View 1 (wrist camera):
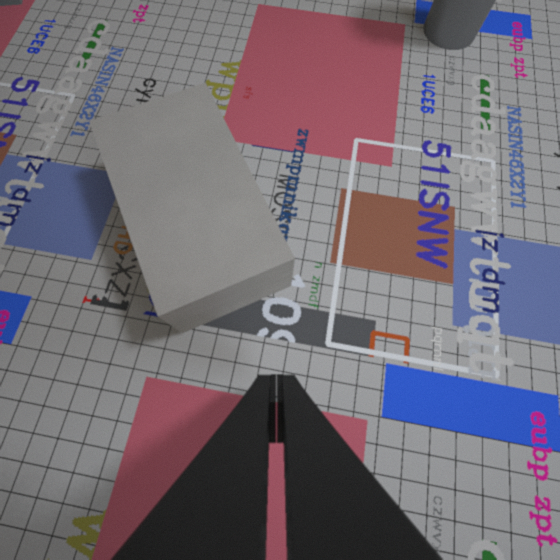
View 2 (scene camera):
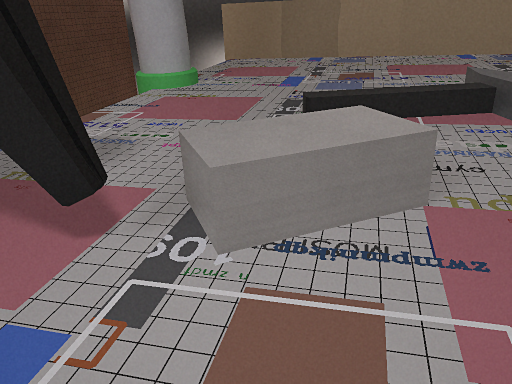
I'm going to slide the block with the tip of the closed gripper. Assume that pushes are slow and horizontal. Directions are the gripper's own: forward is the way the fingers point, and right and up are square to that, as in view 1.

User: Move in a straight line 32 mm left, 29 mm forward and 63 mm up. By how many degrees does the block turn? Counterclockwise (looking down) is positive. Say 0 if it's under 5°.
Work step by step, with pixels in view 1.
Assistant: The push goes from (276, 391) to (211, 242).
In view 1, it goes mostly up.
The center of mass is at (194, 206). Projected to the push's height, it's at (191, 200).
The push's line passes through the center of mass.
Pushing up, through the center of mass, slides it with almost no turn.
Answer: 0

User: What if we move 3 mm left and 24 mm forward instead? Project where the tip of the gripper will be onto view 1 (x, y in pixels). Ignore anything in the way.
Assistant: (270, 371)

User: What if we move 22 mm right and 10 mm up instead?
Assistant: (328, 369)

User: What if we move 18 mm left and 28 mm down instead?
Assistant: (235, 453)

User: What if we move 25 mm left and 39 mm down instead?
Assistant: (218, 477)

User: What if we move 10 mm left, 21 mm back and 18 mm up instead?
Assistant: (249, 369)

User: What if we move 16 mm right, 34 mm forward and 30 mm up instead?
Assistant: (307, 307)

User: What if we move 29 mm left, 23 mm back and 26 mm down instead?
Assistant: (197, 485)
